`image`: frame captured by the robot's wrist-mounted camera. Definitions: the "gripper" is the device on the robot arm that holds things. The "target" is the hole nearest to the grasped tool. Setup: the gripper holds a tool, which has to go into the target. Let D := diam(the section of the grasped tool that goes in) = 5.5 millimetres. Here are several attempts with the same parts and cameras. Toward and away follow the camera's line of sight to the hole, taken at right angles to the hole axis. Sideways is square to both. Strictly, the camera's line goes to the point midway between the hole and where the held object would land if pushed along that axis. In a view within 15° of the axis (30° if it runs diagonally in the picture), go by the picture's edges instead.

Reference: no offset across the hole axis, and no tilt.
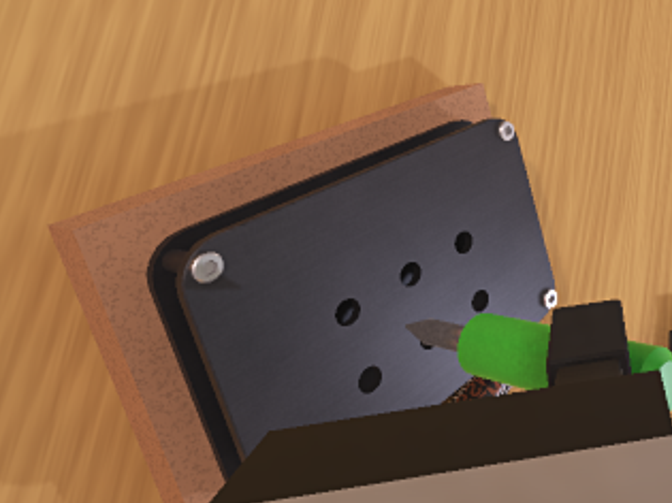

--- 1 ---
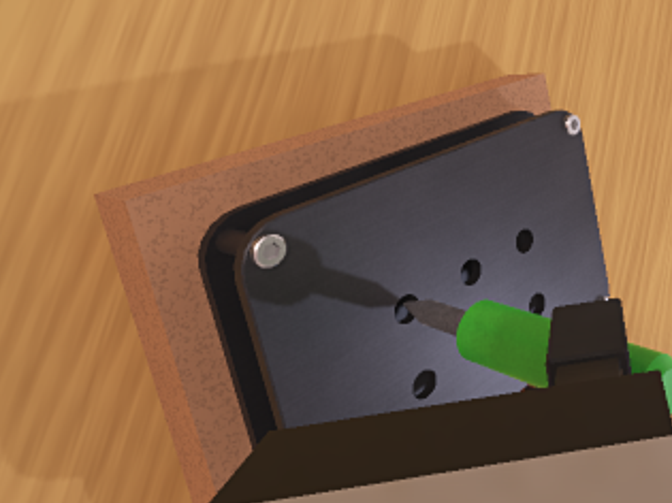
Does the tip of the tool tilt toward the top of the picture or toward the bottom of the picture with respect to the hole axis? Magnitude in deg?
up, 2°
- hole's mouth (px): [407, 309]

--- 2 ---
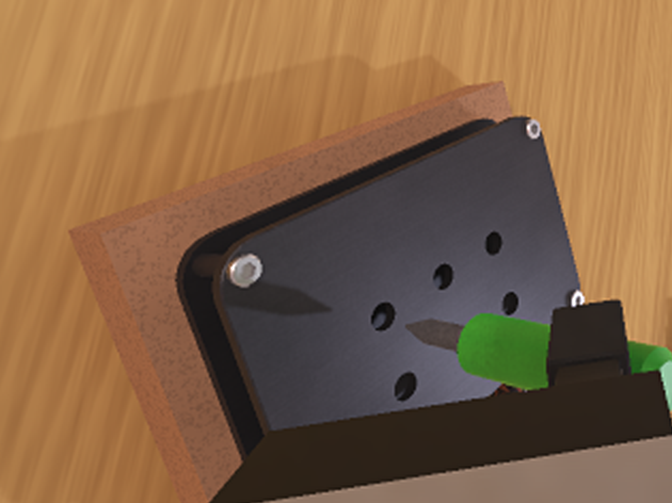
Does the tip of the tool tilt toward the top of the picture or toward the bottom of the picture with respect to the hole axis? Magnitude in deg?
up, 2°
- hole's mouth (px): [383, 316]

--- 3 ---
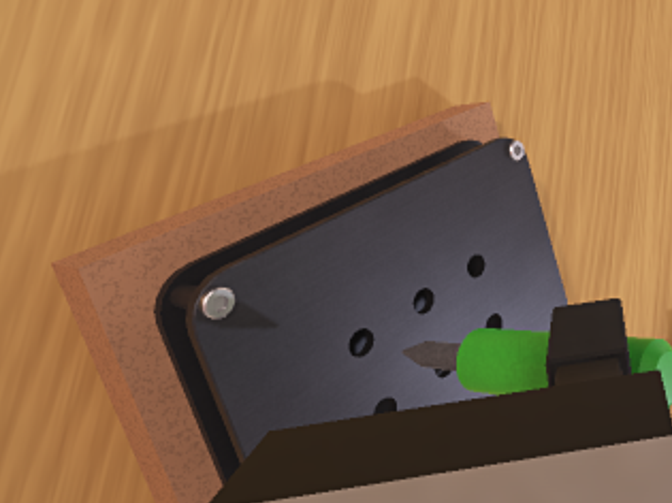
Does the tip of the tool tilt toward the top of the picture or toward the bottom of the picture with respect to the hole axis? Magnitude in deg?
down, 4°
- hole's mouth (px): [361, 342]

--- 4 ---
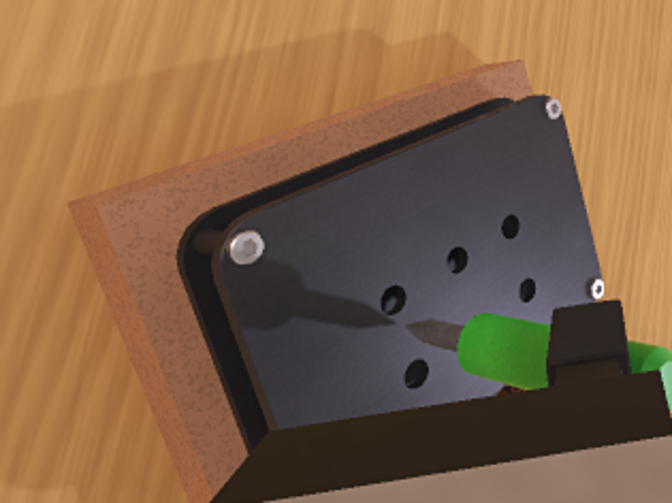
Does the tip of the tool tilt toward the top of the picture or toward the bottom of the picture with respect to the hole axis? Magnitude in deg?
0°
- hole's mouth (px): [393, 300]

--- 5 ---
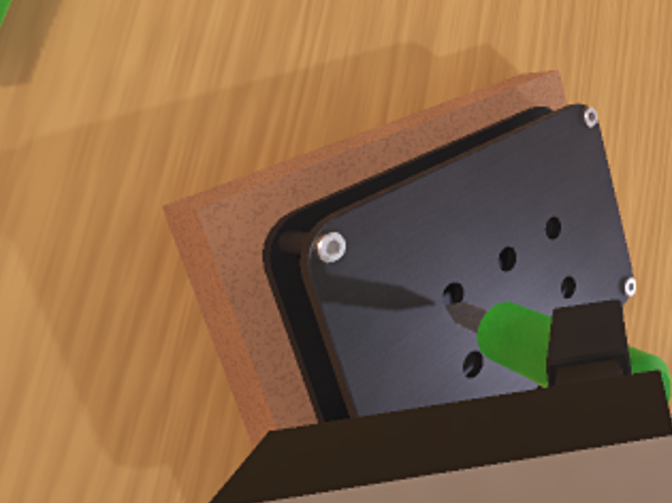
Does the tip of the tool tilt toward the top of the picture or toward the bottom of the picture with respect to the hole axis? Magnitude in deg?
up, 6°
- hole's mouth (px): [453, 295]

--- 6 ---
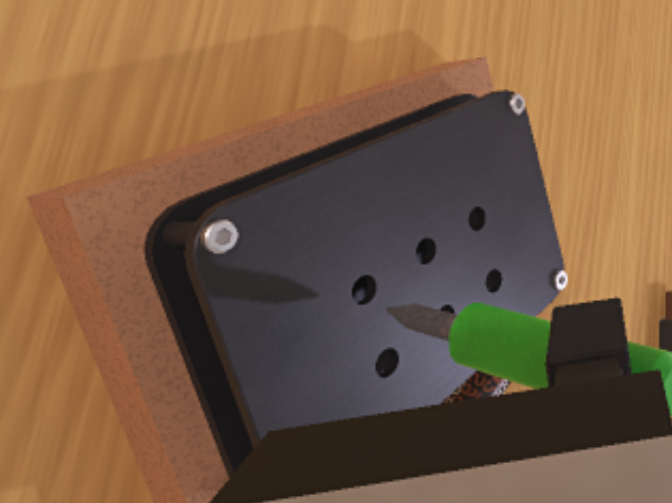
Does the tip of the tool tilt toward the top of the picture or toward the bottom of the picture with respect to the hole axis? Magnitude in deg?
up, 5°
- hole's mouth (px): [364, 289]

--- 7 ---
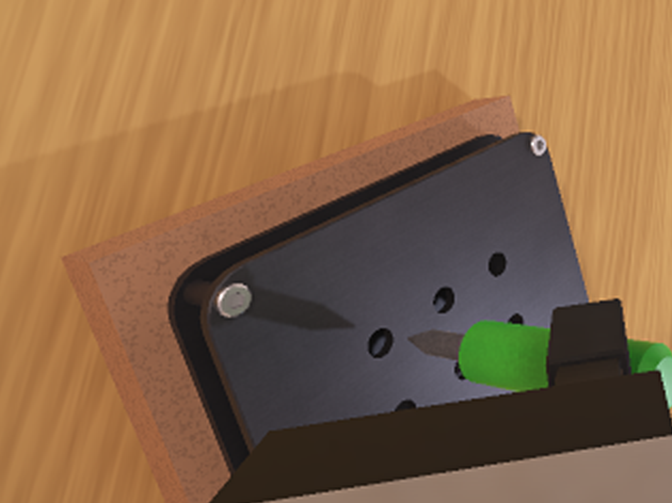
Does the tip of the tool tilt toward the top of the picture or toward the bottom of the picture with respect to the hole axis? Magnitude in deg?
down, 1°
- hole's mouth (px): [380, 343]
